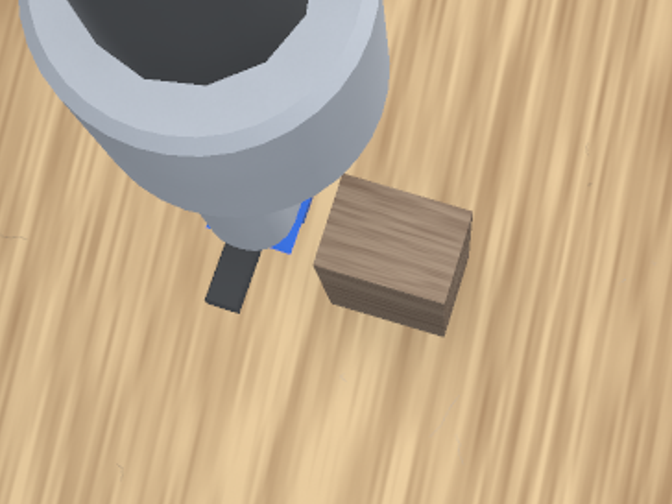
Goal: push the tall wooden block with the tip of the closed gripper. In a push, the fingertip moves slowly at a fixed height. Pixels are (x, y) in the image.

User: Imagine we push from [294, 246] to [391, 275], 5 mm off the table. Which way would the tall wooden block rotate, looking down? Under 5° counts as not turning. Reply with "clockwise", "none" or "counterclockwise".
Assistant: none
